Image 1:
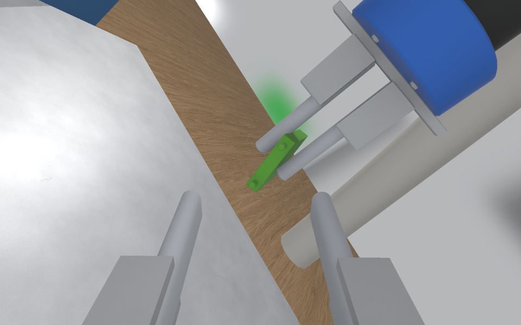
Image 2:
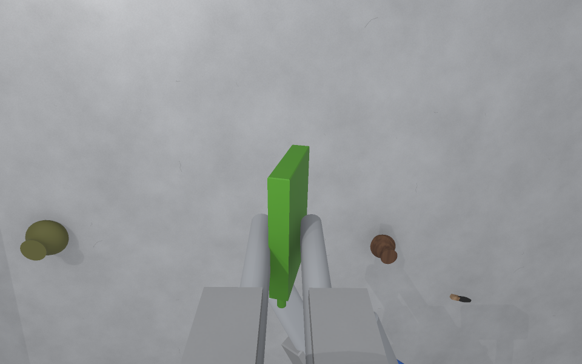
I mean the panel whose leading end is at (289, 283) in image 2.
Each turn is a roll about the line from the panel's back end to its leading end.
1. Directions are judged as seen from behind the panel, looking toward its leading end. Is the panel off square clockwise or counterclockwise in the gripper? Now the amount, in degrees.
Clockwise, 13.4°
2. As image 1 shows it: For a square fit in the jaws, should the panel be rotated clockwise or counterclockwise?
Clockwise
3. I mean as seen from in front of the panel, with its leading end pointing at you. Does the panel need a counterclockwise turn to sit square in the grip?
No
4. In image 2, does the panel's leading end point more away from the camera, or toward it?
Away
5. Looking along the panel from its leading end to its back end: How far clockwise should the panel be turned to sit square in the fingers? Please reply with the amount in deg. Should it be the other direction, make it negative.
13.4
